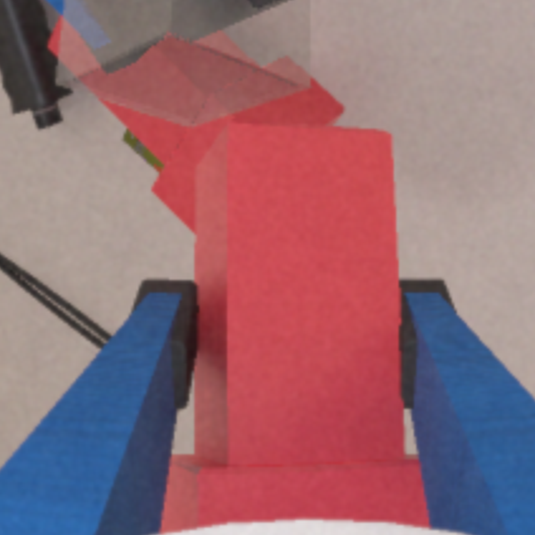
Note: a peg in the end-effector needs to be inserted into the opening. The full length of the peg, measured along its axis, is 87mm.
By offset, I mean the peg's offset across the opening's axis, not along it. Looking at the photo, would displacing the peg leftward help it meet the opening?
Yes

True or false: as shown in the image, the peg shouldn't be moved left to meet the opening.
False

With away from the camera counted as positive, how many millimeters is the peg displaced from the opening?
5 mm

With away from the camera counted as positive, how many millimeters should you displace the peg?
-5 mm

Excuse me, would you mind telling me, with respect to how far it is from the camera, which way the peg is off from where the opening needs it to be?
Too far from the camera
